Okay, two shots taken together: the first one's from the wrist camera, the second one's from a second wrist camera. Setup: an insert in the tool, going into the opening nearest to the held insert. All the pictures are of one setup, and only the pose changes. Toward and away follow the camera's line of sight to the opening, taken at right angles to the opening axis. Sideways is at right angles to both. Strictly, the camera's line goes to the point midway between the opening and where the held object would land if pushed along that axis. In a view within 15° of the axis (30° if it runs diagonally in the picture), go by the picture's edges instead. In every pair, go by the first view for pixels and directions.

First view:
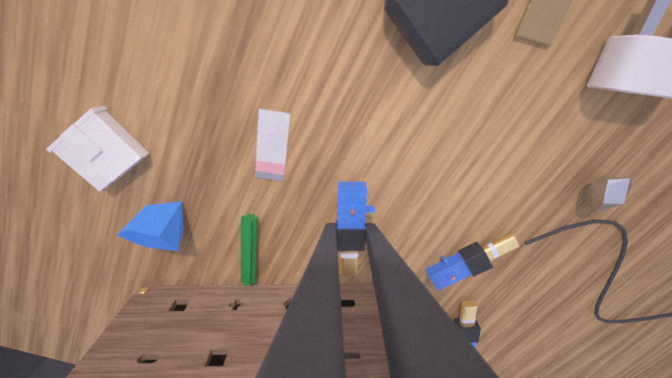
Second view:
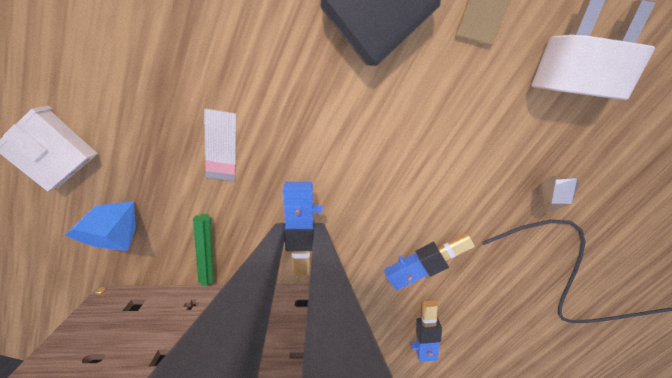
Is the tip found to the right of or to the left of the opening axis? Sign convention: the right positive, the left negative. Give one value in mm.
0.0
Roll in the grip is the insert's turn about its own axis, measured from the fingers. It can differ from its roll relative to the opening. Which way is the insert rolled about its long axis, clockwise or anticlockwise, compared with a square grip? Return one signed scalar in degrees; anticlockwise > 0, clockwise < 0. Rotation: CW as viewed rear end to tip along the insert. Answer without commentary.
0
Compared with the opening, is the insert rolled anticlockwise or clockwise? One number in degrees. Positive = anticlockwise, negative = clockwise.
0

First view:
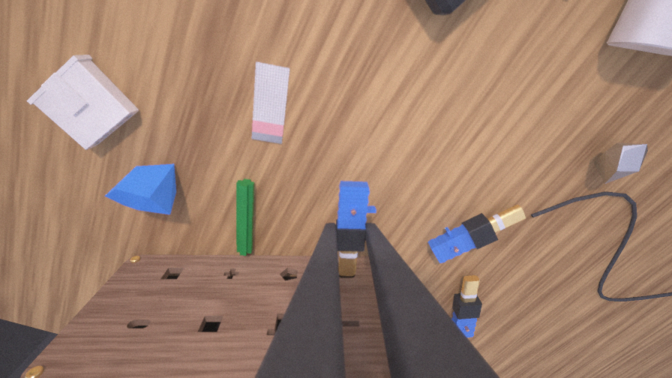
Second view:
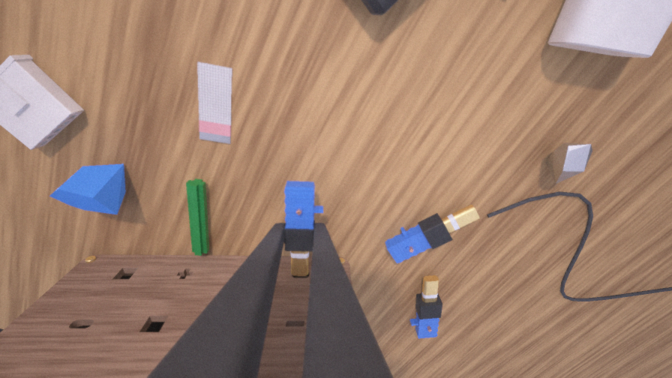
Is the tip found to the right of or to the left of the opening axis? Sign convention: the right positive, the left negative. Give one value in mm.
0.2
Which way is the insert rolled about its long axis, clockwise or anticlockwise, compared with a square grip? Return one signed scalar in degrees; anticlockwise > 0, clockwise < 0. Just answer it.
0
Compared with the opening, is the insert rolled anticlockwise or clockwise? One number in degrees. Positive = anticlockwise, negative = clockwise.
0

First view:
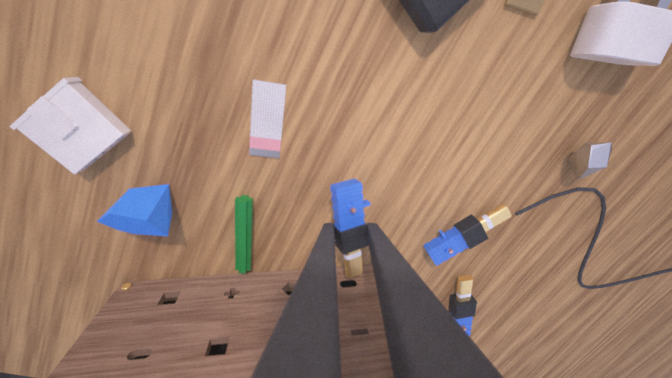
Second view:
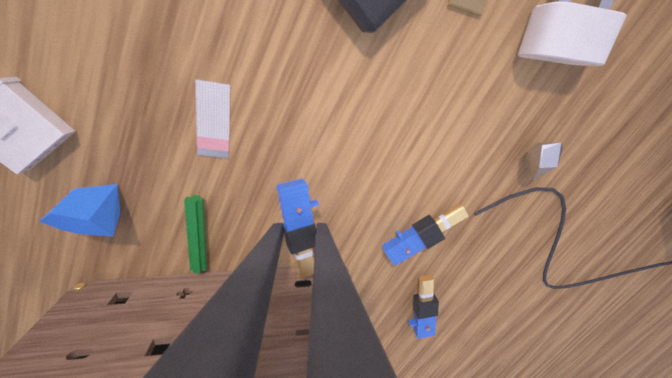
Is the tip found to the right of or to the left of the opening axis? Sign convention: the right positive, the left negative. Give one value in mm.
3.2
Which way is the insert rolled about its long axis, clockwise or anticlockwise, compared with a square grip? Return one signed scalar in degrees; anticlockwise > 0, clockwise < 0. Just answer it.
22
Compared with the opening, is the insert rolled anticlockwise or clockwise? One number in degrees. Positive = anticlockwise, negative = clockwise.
17

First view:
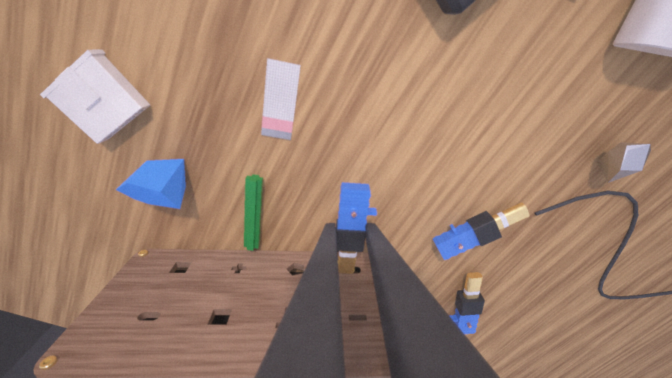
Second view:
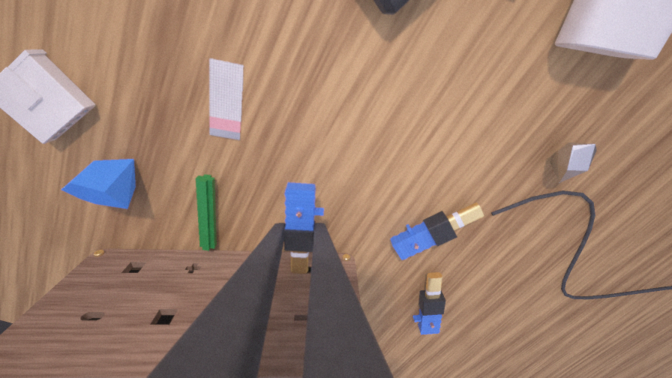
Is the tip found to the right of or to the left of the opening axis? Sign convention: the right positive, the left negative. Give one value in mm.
-4.0
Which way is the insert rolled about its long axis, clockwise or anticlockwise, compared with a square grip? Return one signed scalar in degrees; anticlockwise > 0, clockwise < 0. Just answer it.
-2
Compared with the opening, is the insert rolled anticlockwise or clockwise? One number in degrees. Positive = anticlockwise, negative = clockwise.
-2

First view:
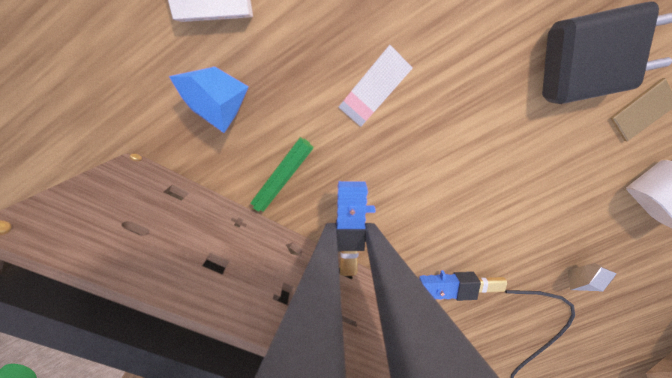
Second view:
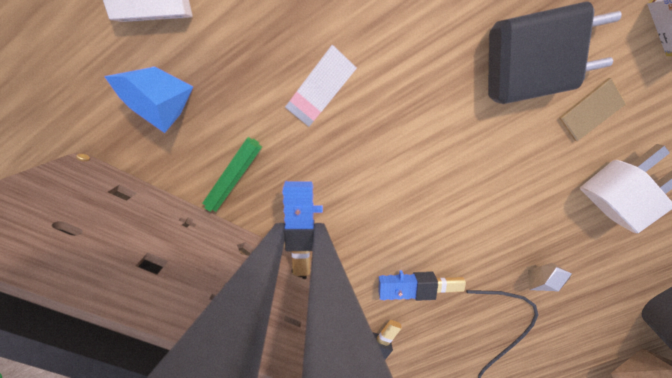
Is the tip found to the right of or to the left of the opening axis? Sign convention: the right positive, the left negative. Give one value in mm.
1.1
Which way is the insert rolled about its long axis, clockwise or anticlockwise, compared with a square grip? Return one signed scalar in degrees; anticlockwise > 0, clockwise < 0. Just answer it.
0
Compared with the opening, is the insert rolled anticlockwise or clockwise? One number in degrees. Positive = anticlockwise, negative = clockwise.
1

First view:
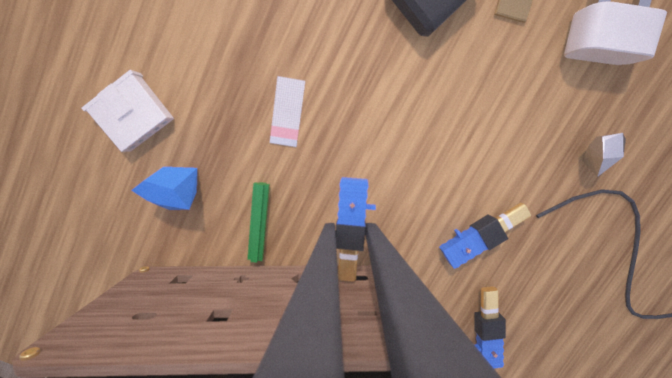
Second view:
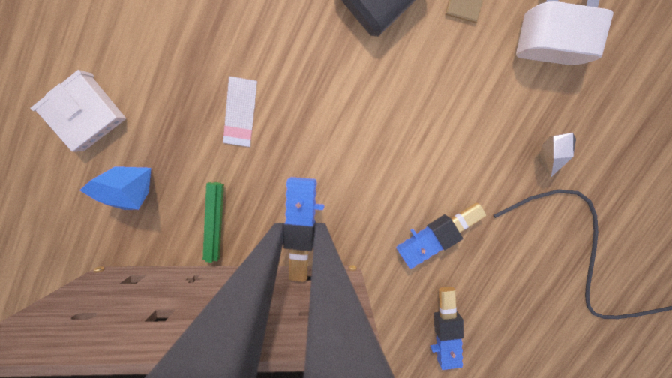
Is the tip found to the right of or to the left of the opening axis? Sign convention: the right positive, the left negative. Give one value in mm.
-7.1
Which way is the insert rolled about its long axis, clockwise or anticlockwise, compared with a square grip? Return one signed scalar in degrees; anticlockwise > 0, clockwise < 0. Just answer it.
-8
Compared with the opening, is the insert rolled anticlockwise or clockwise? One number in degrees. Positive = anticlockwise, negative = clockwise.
-8
